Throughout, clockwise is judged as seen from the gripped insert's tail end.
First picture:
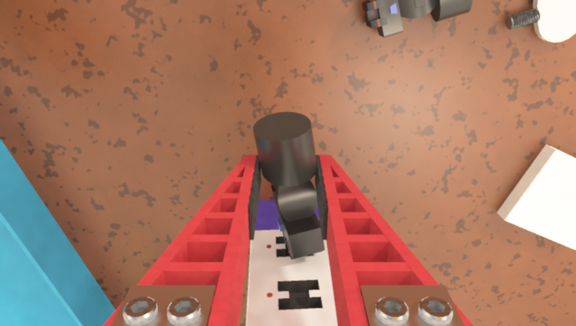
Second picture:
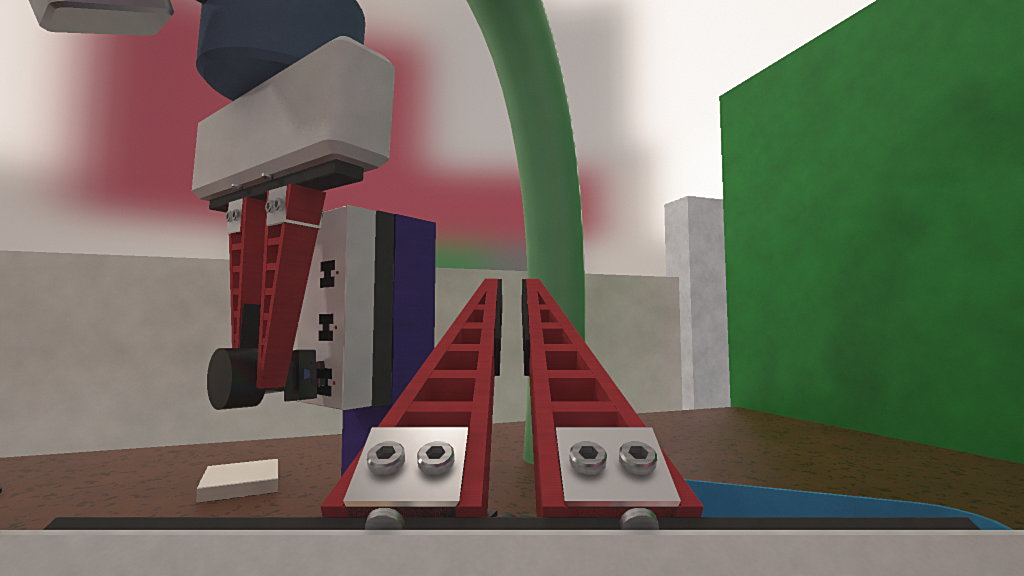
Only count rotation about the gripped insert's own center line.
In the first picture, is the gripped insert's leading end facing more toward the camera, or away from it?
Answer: away
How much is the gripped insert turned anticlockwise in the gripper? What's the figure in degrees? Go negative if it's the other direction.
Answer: +12
